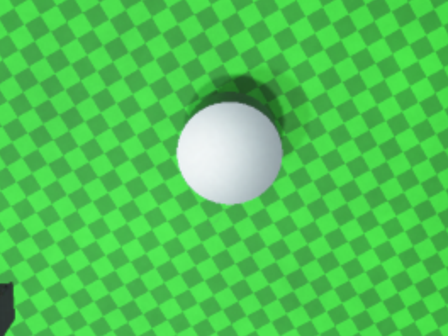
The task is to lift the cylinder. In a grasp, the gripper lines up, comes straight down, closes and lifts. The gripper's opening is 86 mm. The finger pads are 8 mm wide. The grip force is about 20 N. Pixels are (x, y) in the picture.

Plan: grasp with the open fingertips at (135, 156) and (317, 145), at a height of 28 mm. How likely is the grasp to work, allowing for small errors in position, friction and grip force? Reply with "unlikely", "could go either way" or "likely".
could go either way
